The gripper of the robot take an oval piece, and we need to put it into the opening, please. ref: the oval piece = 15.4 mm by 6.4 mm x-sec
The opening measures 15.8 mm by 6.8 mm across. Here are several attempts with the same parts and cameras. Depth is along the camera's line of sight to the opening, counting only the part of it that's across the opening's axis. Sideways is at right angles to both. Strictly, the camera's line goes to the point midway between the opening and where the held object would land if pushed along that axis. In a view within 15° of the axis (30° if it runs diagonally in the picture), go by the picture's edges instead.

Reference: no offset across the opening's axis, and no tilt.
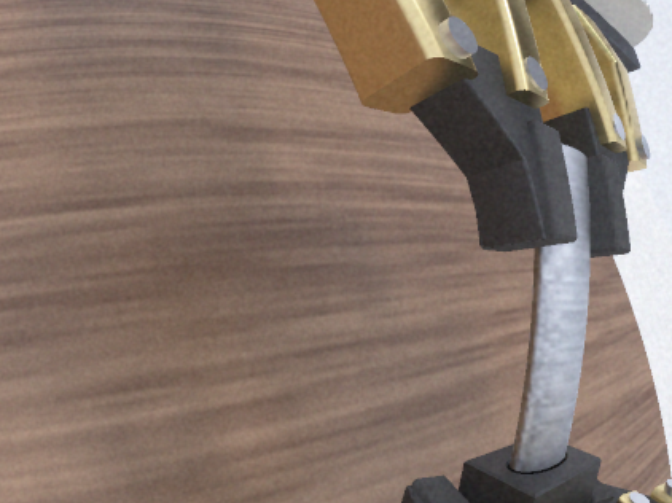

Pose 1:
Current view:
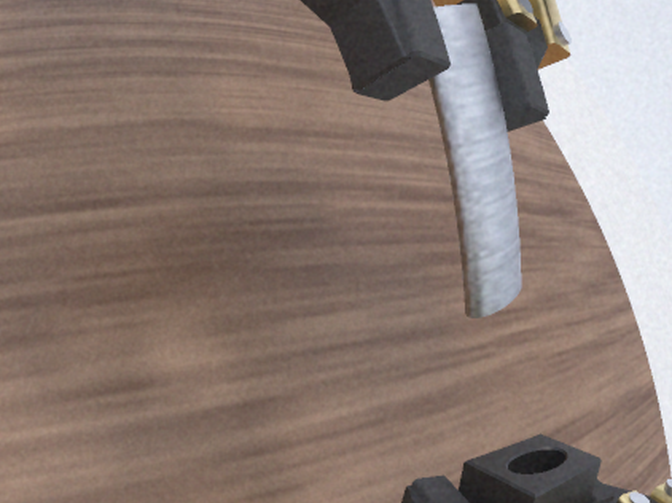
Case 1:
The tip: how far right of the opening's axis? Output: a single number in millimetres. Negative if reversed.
-11.6
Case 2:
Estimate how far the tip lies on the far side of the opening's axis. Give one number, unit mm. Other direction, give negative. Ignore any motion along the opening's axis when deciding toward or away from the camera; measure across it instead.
8.0
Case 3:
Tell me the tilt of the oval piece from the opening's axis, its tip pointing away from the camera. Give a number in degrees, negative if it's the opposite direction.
25.1
